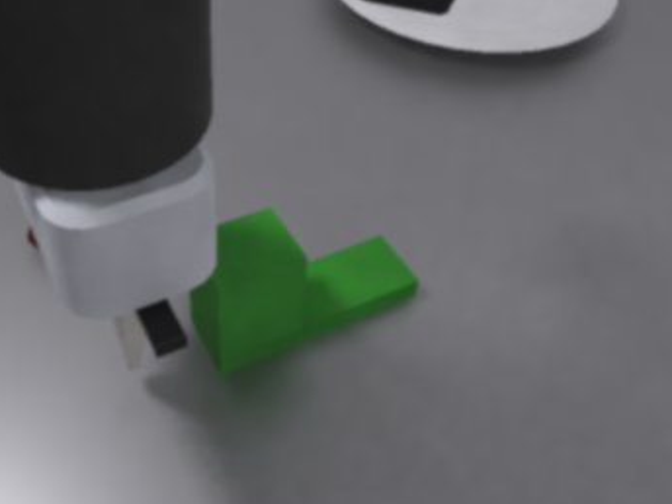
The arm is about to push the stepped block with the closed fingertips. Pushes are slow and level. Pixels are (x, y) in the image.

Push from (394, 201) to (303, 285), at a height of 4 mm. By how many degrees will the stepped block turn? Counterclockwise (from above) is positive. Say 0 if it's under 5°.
-16
